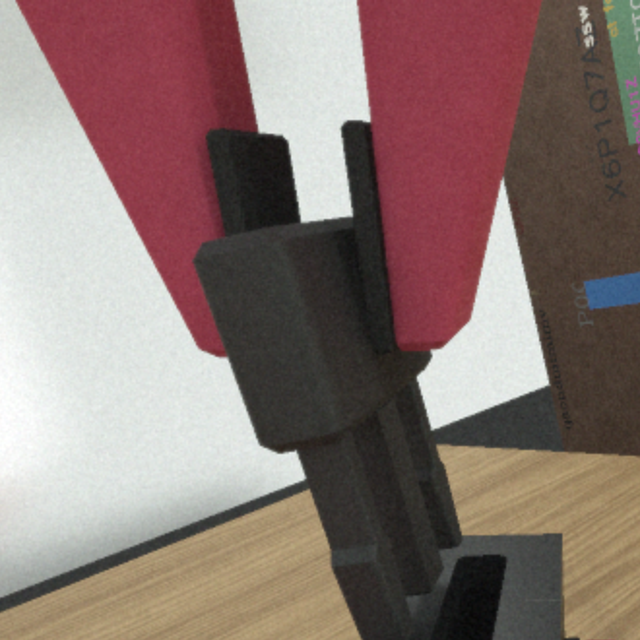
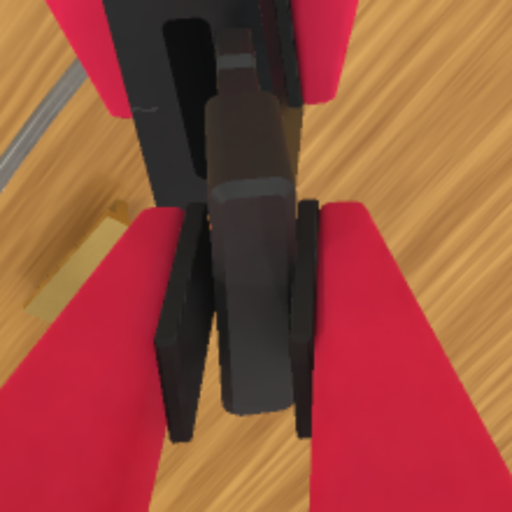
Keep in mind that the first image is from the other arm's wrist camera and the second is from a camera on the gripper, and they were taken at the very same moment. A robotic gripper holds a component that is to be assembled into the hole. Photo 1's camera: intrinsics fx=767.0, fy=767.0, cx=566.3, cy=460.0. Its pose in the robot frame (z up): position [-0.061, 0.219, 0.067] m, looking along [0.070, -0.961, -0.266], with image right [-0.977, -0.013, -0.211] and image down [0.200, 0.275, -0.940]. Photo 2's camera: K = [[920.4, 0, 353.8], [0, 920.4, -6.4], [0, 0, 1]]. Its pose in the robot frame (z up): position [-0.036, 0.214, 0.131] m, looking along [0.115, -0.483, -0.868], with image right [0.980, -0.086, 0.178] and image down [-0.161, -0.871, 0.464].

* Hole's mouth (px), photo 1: (470, 603)
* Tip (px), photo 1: (419, 586)
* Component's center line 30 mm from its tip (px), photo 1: (323, 277)
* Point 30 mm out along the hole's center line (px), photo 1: (450, 295)
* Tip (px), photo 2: (235, 103)
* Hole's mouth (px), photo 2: (202, 102)
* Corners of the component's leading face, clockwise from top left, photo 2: (213, 29), (250, 27), (255, 171), (222, 174)
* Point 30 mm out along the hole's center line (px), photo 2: (152, 288)
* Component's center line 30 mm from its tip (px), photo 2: (254, 277)
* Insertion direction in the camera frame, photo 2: [0.01, -0.48, 0.88]
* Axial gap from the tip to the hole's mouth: 2.5 mm
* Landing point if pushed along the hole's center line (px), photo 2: (238, 91)
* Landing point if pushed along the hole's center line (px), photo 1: (421, 610)
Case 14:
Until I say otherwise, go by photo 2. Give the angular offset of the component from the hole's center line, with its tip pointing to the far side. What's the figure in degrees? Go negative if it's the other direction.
+6
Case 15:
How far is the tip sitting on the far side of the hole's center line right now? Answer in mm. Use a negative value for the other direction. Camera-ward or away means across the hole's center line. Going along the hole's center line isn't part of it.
-2.8
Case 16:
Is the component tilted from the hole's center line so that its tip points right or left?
Left
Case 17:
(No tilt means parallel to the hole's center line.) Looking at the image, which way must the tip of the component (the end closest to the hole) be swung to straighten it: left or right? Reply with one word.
right
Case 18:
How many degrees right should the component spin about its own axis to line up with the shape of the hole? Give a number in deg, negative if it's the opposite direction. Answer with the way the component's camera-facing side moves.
-7
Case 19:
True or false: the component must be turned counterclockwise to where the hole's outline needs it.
True
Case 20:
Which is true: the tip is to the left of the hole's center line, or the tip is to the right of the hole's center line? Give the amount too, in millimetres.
Right, 4.0 mm
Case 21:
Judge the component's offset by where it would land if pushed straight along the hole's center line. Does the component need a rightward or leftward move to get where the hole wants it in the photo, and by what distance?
Leftward, 4.0 mm
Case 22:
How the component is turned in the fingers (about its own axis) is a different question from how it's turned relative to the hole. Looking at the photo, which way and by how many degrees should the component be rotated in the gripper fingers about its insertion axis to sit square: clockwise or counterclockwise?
counterclockwise, 3°
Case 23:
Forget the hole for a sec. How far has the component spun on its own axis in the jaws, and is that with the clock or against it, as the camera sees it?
3 degrees with the clock
